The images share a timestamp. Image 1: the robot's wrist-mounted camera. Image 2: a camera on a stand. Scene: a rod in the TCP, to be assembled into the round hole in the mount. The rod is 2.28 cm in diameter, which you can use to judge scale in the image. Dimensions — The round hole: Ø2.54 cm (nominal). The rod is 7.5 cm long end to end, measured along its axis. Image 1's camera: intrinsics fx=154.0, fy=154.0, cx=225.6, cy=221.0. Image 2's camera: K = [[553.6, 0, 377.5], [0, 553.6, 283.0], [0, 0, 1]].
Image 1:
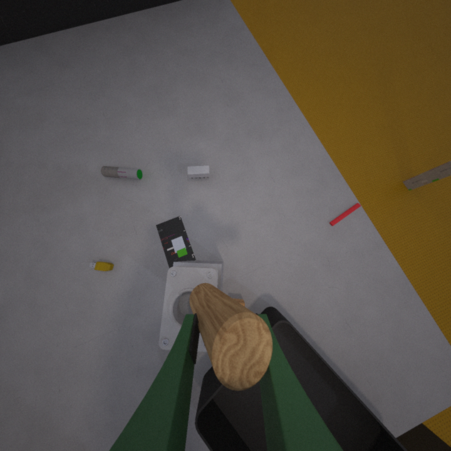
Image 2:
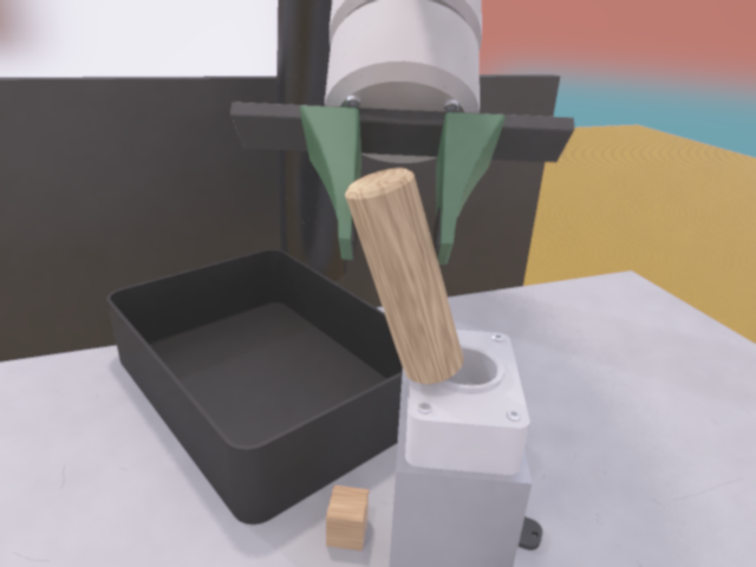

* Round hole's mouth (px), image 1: (188, 308)
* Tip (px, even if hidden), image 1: (204, 298)
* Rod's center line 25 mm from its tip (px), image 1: (211, 307)
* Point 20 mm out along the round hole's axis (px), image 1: (181, 318)
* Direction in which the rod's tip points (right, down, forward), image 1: [-0.32, 0.22, 0.92]
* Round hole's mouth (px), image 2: (465, 364)
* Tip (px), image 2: (434, 367)
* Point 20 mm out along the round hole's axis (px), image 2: (471, 320)
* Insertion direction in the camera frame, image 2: [-0.04, 0.89, 0.46]
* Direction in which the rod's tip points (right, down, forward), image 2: [0.29, 0.86, 0.43]
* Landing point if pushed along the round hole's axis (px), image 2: (433, 376)
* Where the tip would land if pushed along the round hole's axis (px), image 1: (204, 296)

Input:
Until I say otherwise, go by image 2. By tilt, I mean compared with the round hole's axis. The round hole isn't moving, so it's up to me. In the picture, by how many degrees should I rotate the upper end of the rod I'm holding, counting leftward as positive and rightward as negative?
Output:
-18°

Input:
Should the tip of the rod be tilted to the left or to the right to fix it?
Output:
The tip should be tilted to the left.

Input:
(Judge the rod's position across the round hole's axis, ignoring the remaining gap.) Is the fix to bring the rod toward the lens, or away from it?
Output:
Away from the lens, 10.6 mm.

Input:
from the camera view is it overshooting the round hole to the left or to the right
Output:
to the left

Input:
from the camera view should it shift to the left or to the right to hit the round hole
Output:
to the right

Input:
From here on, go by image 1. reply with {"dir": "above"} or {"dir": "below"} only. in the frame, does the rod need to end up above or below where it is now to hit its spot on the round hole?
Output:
{"dir": "below"}

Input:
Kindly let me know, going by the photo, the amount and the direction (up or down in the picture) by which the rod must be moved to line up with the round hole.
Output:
Down, 8.9 mm

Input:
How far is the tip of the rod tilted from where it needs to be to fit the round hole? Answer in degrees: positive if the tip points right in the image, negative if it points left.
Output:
-19°

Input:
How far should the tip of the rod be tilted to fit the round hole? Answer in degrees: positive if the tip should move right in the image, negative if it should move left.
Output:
+19°
